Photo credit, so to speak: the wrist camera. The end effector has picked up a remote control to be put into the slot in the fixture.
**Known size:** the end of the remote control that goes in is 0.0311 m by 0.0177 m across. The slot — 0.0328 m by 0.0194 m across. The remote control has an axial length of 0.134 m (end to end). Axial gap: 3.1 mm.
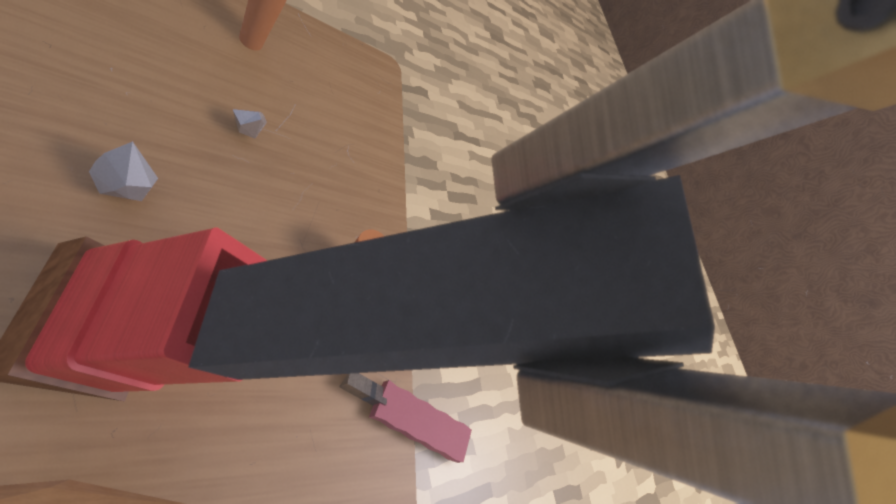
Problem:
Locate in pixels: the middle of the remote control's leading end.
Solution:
[228, 325]
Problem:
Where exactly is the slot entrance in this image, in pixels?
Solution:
[228, 304]
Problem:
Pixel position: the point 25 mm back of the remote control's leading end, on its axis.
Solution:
[285, 317]
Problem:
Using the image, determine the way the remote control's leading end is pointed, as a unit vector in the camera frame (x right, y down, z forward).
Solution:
[-0.90, 0.16, 0.41]
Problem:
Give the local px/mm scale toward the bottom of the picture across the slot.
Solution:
3.0
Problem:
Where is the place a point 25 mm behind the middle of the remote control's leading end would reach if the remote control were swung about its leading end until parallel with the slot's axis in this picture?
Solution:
[289, 318]
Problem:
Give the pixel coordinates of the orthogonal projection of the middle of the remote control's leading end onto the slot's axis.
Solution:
[235, 303]
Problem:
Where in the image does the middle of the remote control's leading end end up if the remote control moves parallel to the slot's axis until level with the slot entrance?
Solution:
[221, 325]
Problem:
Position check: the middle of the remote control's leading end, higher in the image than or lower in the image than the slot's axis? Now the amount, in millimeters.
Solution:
7 mm lower
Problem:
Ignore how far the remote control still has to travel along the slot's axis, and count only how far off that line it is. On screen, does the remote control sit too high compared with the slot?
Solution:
No
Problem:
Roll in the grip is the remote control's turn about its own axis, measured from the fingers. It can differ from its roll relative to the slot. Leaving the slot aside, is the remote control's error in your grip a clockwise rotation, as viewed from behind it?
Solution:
Yes
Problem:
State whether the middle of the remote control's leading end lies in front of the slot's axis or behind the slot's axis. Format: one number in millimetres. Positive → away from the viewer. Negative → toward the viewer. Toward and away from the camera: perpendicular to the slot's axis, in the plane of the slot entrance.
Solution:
-3
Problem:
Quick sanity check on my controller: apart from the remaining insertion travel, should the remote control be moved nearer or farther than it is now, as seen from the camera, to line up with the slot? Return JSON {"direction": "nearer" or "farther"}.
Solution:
{"direction": "farther"}
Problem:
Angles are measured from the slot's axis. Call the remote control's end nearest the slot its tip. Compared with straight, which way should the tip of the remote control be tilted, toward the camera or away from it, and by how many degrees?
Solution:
Toward the camera, 3.3°
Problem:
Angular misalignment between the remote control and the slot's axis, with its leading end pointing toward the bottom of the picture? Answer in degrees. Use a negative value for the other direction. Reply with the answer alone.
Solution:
1.2
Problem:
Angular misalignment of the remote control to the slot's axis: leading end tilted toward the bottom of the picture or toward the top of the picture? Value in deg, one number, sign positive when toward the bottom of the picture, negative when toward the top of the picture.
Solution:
1.2
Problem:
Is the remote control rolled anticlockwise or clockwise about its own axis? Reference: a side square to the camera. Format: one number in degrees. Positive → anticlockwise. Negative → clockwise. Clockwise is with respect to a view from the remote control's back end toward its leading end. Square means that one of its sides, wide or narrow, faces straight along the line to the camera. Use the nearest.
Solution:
-24.0
